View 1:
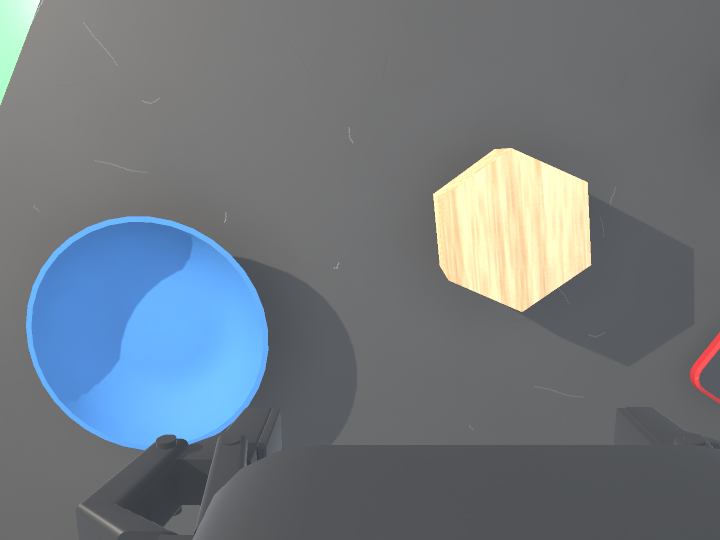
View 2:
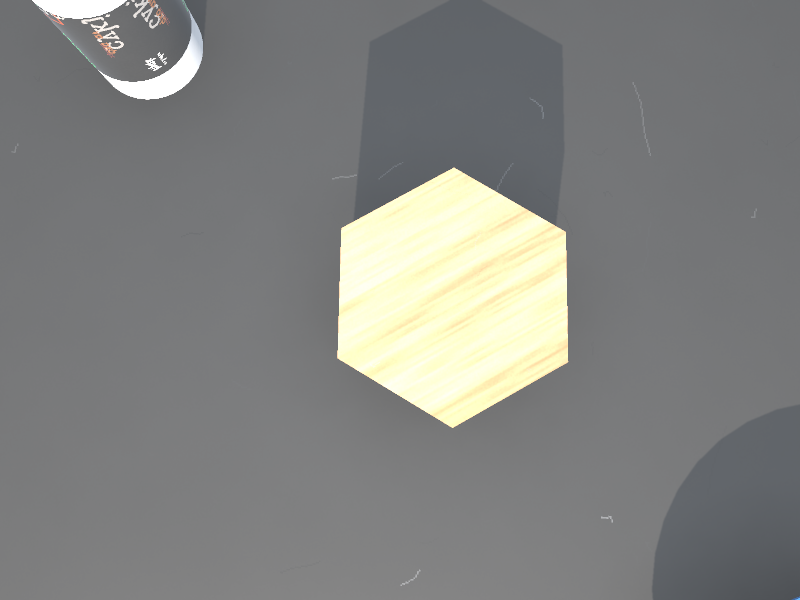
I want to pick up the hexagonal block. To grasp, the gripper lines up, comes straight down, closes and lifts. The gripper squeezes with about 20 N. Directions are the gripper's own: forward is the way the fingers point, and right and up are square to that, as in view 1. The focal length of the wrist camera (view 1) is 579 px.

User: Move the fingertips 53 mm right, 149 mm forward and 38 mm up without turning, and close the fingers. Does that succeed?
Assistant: Yes.

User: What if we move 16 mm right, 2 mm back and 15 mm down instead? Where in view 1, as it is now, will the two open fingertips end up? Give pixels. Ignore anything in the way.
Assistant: [340, 481] and [673, 481]

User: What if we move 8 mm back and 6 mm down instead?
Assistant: [277, 463] and [625, 463]

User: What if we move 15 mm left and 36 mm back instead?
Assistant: [184, 504] and [610, 505]

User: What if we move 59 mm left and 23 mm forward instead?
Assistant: [107, 394] and [394, 393]

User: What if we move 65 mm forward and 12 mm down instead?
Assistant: [309, 379] and [543, 378]

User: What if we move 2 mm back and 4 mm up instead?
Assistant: [279, 415] and [618, 415]

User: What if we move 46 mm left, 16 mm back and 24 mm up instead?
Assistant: [75, 365] and [451, 364]

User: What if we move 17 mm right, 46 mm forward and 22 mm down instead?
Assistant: [351, 426] and [605, 426]
